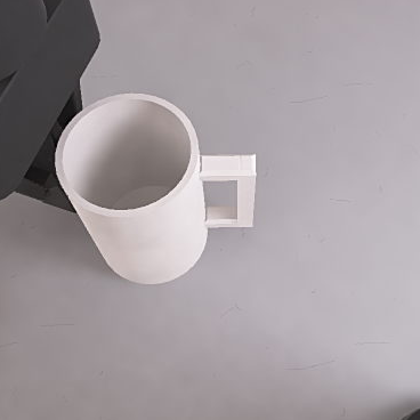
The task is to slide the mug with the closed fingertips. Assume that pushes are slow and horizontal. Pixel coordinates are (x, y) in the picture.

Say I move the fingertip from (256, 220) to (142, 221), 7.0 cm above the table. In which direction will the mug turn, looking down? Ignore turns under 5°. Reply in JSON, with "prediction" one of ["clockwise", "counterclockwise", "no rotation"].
{"prediction": "clockwise"}
